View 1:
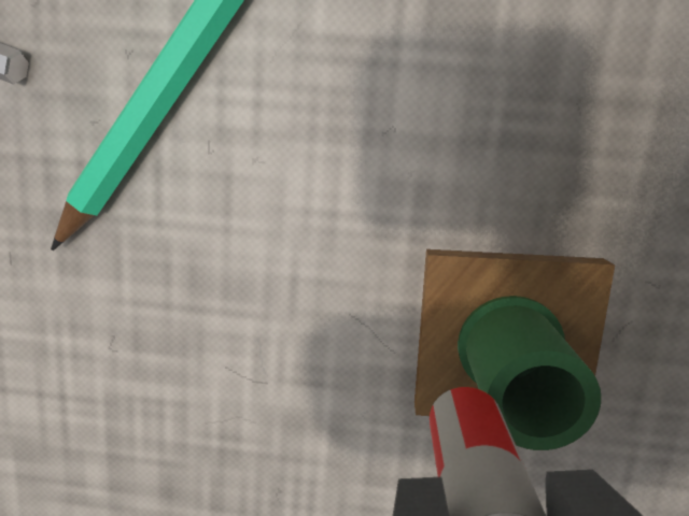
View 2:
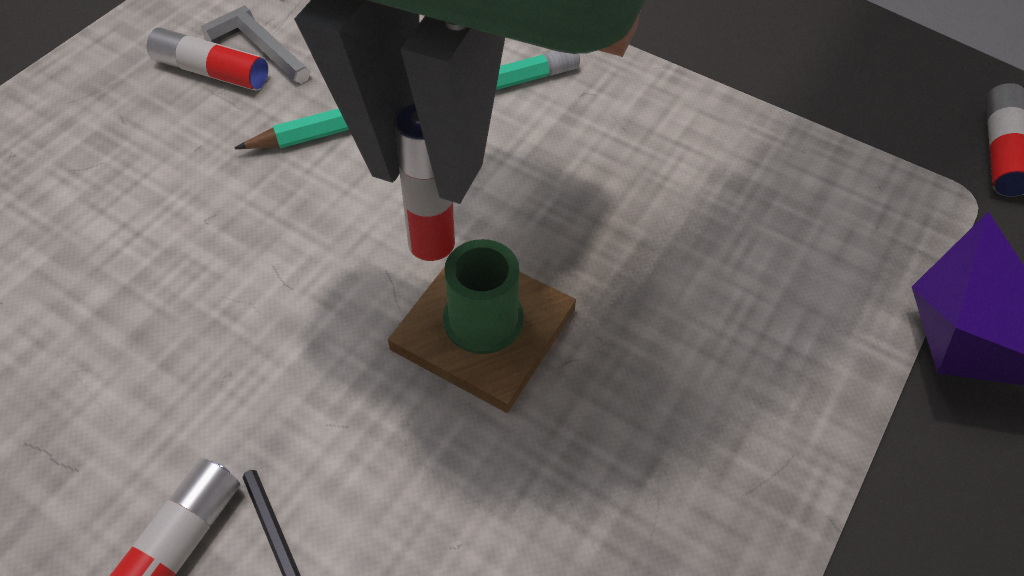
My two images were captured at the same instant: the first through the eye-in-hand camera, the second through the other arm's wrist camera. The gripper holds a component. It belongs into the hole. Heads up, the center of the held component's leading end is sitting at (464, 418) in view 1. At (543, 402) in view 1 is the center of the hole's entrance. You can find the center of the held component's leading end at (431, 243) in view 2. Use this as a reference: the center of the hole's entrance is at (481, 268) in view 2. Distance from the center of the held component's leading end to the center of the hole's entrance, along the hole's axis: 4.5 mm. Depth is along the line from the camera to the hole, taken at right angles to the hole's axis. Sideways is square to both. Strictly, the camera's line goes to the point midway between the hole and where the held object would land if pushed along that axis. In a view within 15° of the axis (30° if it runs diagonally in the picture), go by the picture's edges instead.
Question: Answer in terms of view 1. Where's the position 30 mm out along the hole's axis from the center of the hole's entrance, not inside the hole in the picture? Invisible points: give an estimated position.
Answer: (605, 508)
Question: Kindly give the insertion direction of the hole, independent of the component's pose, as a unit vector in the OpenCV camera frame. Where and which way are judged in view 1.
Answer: [0.08, -0.25, 0.97]
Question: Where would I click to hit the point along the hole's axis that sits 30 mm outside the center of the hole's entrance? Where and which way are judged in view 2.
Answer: (479, 205)
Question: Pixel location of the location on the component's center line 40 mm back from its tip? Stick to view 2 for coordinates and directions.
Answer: (423, 148)
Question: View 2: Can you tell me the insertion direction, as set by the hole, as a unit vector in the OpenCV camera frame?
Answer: [-0.01, 0.56, 0.83]
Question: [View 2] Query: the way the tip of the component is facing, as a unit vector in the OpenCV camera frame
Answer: [-0.03, 0.59, 0.80]
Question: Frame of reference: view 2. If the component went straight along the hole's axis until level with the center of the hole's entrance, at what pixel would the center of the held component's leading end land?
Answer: (432, 252)
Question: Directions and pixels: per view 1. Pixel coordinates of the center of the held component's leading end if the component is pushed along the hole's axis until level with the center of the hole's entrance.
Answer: (461, 406)
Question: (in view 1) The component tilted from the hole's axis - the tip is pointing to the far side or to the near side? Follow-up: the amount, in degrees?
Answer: Far side, 2 degrees
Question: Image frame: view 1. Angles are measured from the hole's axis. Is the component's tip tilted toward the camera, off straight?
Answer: No.
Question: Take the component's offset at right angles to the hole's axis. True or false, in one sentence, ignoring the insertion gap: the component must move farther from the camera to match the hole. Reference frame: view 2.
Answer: False, it must not move farther from the camera.
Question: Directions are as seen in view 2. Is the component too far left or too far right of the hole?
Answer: left
